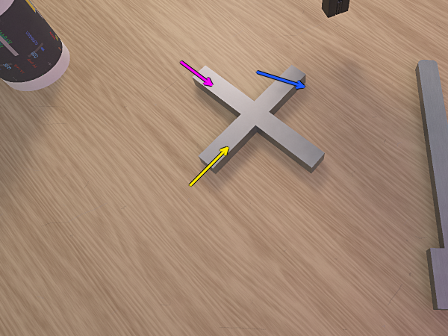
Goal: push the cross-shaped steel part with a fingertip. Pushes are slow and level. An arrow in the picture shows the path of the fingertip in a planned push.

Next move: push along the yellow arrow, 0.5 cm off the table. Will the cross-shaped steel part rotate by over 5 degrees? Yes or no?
No
